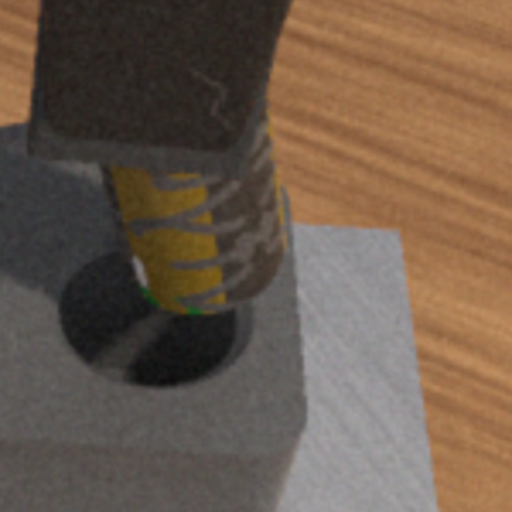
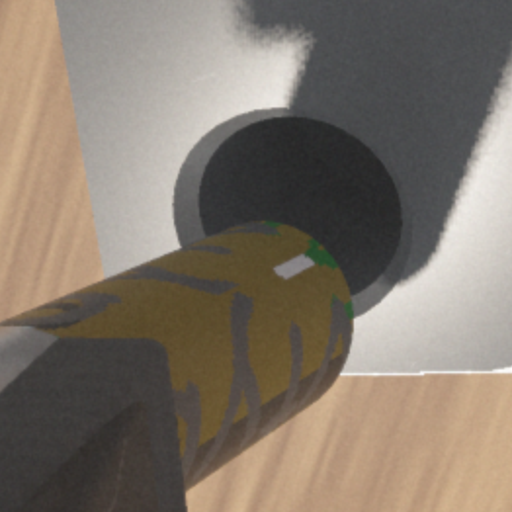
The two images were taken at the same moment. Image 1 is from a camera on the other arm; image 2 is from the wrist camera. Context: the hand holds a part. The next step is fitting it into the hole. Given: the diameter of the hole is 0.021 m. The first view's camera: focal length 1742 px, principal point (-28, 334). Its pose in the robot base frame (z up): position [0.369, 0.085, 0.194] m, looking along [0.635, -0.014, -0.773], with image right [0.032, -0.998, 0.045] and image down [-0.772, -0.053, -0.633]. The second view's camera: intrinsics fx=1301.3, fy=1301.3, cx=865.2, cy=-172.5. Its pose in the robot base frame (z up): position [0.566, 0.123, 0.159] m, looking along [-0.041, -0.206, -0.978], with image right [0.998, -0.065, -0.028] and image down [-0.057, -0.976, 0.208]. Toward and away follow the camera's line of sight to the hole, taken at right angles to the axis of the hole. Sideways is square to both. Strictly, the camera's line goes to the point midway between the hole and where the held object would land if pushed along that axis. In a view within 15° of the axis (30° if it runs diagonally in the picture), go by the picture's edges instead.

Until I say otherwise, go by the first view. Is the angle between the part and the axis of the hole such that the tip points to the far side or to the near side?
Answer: Far side
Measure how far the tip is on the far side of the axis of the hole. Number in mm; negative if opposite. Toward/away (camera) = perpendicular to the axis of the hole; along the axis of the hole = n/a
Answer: 2
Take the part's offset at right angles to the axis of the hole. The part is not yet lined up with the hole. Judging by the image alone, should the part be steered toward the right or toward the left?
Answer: Toward the left
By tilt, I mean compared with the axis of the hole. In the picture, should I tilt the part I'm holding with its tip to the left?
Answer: Yes
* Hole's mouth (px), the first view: (149, 306)
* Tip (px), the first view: (204, 249)
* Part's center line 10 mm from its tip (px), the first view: (194, 194)
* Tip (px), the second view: (265, 318)
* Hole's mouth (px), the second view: (292, 220)
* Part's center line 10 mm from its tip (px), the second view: (197, 355)
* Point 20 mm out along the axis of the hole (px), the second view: (185, 338)
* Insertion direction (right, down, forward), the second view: [0.03, -0.21, 0.98]
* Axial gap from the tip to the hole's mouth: 9 mm
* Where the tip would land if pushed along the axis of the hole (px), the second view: (309, 265)
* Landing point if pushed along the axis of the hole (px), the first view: (192, 302)
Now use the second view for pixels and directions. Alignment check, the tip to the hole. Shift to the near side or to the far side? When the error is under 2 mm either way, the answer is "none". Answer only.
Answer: Near side
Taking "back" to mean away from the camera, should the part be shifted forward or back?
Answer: forward
